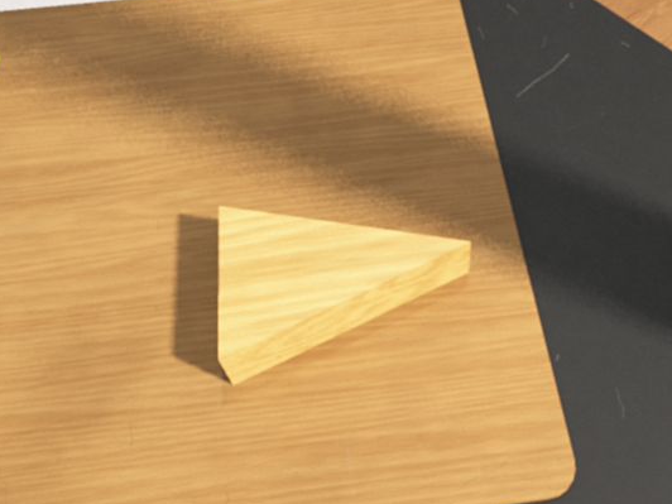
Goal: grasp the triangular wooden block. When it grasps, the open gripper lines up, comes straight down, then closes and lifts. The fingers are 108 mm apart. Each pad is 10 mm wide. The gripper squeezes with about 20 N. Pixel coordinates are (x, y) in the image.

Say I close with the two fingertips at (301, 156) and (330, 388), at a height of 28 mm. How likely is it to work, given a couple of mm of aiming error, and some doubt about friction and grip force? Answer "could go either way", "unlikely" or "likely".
unlikely
